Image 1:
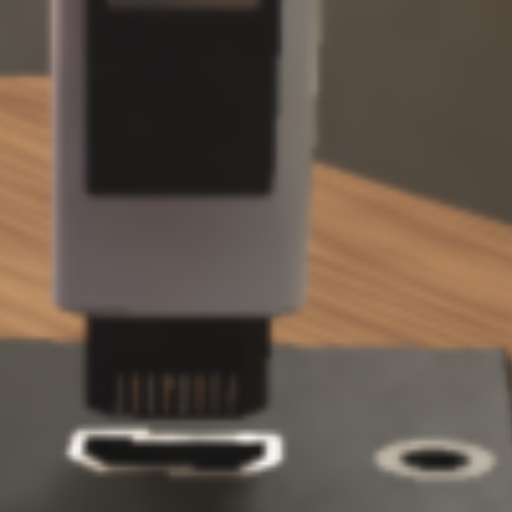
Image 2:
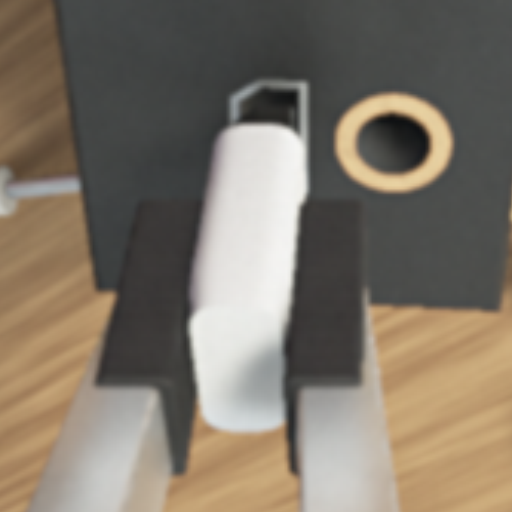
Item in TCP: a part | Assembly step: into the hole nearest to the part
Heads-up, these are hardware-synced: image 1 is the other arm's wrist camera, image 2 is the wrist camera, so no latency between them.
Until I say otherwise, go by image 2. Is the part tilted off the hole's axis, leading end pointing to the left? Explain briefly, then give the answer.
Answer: Leading end at (267, 154)
30 mm back along its center line: (250, 288)
If it were straight, that would be at (242, 288)
The difference has a component of 8.4 px to the right
At about 7.83 px/mm, that's 8.4 / 7.83 = 1.1 mm
Its rear end leans asin(1.1 / 30) = 2° that way, so its leading end points to the left
Answer: Yes
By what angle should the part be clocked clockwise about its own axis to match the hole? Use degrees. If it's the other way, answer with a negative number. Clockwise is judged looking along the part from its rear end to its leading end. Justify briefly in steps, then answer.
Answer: Across its leading end, its midline runs from (237, 154) to (296, 154)
Matched to the hole, that would run from (237, 153) to (296, 155)
So it's rolled about 2° anticlockwise
Answer: 2
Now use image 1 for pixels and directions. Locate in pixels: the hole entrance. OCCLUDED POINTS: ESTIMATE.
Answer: (174, 453)
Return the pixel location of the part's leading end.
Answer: (175, 406)
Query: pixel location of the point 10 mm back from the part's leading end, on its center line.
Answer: (178, 297)
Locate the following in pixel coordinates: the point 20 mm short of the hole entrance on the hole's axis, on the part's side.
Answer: (180, 235)
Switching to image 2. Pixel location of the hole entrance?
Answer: (269, 137)
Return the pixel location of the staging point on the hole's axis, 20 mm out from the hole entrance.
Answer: (254, 219)
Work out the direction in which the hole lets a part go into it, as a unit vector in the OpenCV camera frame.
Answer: [0.04, -0.65, 0.76]
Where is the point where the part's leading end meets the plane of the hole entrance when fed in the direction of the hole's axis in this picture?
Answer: (270, 137)
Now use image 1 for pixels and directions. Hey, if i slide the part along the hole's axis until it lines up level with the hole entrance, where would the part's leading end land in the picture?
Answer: (174, 453)
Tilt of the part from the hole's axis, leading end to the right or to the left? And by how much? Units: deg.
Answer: 0°
